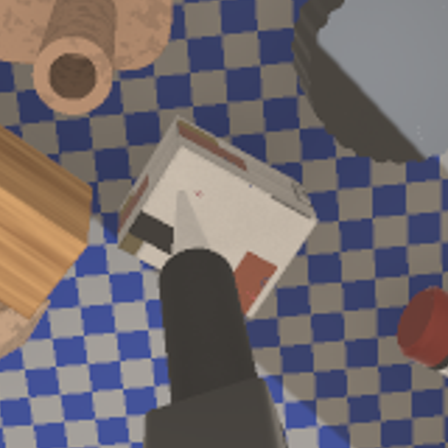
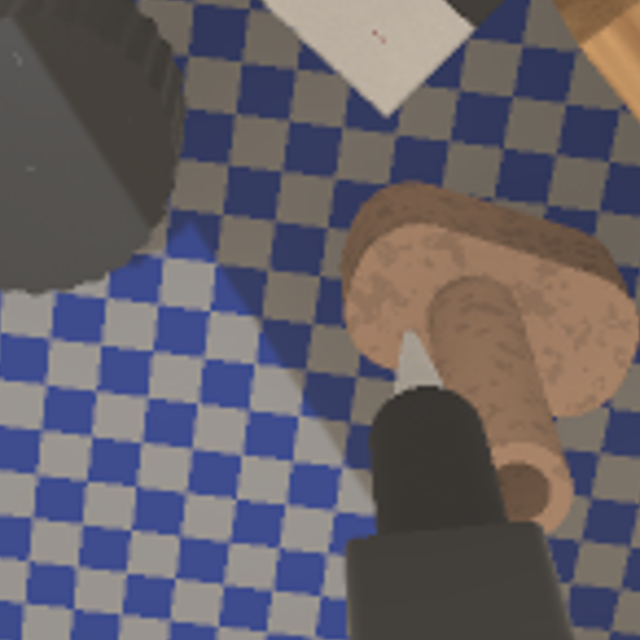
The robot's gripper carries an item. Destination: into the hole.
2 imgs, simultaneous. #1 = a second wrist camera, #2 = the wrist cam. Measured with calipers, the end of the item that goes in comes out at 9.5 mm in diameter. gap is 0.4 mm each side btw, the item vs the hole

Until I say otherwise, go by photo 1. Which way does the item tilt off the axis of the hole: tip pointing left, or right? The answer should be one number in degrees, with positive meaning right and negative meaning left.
-1.9

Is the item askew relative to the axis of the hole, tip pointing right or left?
left

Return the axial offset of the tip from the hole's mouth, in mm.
7.2 mm

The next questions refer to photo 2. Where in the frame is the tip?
(410, 337)

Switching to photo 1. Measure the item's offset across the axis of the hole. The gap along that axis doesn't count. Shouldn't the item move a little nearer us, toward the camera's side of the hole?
Yes

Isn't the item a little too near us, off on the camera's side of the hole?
No

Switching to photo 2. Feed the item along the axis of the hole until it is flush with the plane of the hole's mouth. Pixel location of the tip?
(406, 315)

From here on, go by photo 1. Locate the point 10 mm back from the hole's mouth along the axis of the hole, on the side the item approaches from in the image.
(70, 89)

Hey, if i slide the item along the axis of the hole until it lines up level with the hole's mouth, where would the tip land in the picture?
(180, 181)

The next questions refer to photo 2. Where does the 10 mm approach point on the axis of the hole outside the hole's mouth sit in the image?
(524, 528)

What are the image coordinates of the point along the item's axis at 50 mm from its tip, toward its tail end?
(435, 489)

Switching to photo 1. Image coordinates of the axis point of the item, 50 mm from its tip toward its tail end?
(203, 322)

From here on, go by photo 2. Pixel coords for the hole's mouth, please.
(515, 493)

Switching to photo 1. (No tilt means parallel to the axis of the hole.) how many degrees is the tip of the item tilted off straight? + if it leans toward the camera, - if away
+4.8°

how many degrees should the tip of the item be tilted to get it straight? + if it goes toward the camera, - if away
-4.8°

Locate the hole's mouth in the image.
(72, 76)

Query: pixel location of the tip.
(181, 193)

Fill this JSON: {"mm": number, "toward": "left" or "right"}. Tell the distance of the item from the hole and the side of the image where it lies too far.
{"mm": 23.1, "toward": "right"}

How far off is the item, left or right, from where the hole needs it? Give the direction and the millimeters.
23.1 mm right
